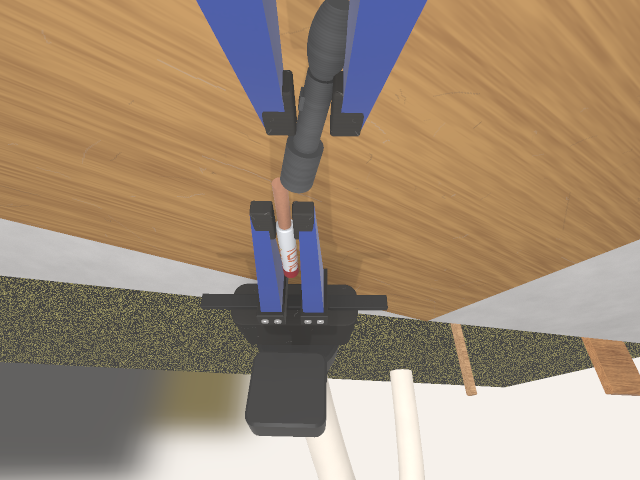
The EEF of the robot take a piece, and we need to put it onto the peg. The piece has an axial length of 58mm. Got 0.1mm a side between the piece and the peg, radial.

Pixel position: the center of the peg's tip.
(279,183)

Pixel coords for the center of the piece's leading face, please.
(296,180)

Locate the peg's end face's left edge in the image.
(271,184)

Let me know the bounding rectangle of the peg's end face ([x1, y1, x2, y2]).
[271, 177, 287, 189]

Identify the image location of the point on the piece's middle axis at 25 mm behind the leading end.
(310,125)

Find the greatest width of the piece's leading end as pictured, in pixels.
33

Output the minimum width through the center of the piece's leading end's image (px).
25

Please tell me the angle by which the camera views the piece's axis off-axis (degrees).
42

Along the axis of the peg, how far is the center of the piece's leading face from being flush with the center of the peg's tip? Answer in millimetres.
6.4 mm

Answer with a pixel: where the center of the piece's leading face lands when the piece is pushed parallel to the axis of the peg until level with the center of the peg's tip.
(297,192)

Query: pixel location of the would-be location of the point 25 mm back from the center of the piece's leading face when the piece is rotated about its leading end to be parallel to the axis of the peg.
(292,124)

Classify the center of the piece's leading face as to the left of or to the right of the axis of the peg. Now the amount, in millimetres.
6.3 mm right

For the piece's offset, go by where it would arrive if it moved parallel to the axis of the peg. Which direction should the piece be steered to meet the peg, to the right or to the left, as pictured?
It should be steered to the left.

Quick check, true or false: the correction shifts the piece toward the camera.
False

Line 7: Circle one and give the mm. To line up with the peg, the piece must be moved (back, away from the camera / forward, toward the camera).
Back, away from the camera, 5.0 mm
